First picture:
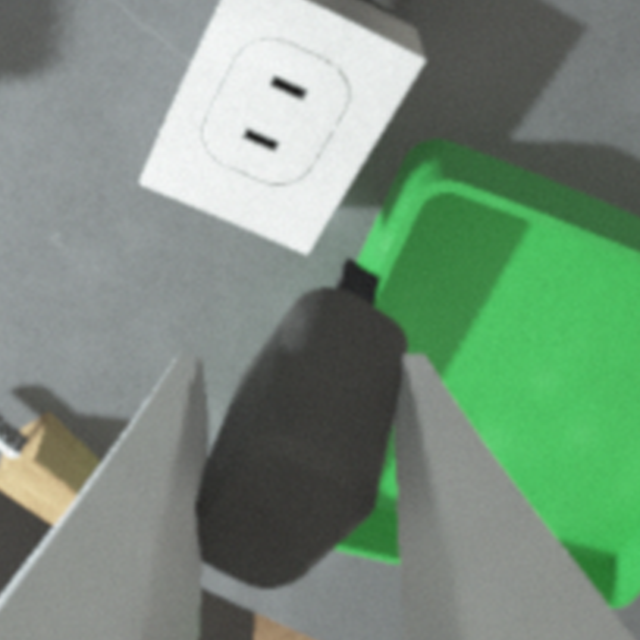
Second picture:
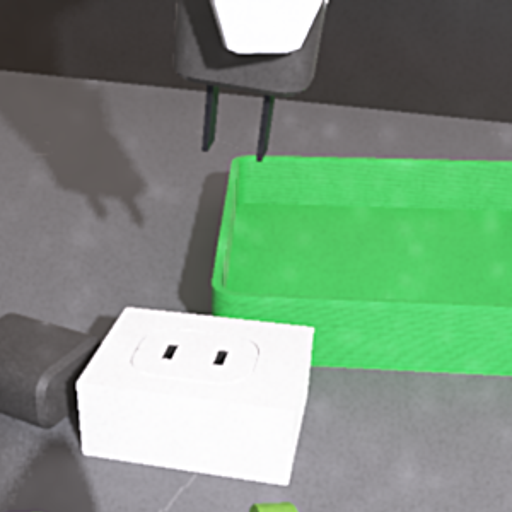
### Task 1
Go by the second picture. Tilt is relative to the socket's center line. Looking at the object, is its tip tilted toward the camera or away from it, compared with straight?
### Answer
away
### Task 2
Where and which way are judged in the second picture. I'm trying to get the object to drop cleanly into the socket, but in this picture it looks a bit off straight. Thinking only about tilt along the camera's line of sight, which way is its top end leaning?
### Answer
Toward the camera
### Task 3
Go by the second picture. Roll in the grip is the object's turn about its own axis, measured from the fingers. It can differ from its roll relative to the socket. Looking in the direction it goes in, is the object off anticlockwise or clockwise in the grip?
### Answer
clockwise
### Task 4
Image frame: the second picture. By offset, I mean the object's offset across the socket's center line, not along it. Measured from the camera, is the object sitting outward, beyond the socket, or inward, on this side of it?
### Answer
Outward
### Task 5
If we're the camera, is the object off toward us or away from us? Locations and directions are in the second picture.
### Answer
away from us
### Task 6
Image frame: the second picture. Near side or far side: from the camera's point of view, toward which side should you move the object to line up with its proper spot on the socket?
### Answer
Near side
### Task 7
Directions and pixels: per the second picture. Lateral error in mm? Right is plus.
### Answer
8.2 mm
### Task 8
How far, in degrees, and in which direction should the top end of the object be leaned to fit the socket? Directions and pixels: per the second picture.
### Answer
3.8° to the left
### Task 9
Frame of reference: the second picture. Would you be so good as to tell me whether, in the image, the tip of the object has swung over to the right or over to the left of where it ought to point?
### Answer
It has swung 3.8° over to the left.
